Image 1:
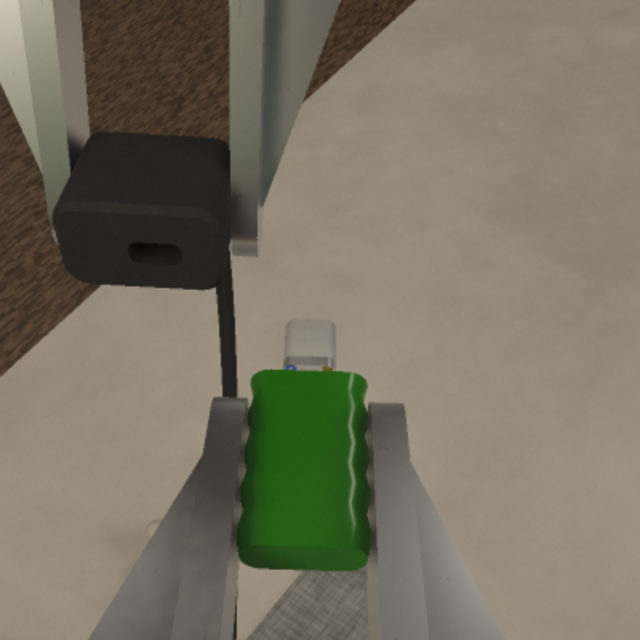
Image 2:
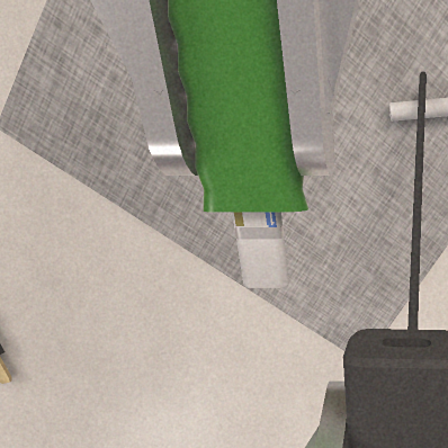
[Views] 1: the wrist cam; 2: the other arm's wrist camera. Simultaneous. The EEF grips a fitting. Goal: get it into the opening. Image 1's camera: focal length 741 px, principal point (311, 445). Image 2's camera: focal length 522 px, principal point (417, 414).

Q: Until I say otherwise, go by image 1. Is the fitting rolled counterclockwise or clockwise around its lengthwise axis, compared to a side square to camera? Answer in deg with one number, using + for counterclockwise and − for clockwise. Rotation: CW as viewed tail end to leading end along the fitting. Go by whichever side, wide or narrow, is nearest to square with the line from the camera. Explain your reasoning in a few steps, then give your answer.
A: Across its leading end, its midline runs from (285, 326) to (336, 327)
Square to the camera, that would run from (285, 326) to (336, 327)
So it's rolled about 0°
Answer: 0
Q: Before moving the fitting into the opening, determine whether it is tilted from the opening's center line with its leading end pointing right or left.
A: left
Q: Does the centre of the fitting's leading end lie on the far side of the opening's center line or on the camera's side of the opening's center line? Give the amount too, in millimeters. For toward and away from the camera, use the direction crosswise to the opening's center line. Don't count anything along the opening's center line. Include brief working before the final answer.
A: Image 1: leading end at (310, 326), opening at (155, 254)
Image 2: leading end at (266, 285), opening at (406, 342)
Let g be the gap along the axis, d the offset away from image 1's camera, and s the offset to the right in image 1
s ≈ 24.2 mm
In image 1 it looks 2.4 mm out along the axis: 0.61 g + 0.78 d - 0.14 s = 2.4
In image 2 it looks 9.1 mm out along the axis: 0.92 g + 0.38 d + 0.08 s = 9.1
Solving: g = 7.0 mm, d = 2.0 mm
Answer: far side, 2.0 mm
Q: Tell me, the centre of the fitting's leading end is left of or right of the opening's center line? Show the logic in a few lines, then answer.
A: Leading end at (310, 326), opening at (155, 254)
Gap along the axis ≈ 7.0 mm
Pushed straight in, it lands at (312, 297)
Its miss has a component of 162.4 px right
Scale that way ≈ 6.71 px/mm
Offset = 162.4 / 6.71 = 24.2 mm
Answer: right
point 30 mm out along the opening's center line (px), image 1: (111, 400)
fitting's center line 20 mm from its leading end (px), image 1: (307, 431)
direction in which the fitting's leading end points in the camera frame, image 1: [0.02, -0.79, 0.62]
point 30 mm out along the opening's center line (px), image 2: (407, 132)
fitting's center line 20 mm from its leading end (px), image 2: (248, 150)
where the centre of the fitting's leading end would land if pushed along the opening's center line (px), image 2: (272, 325)
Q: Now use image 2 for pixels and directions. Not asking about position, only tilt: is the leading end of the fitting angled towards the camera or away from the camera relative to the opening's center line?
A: towards
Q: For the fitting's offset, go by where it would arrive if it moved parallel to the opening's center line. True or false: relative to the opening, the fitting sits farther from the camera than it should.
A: True
